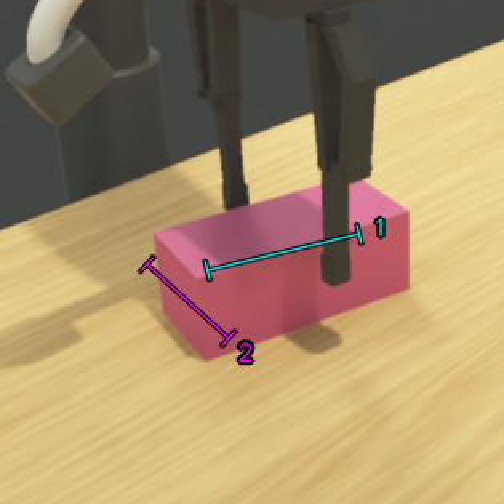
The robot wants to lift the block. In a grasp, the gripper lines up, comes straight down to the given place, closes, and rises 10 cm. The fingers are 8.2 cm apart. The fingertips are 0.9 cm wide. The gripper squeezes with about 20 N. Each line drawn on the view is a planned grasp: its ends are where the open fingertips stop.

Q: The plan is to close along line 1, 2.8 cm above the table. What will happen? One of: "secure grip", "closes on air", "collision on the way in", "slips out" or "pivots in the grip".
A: collision on the way in
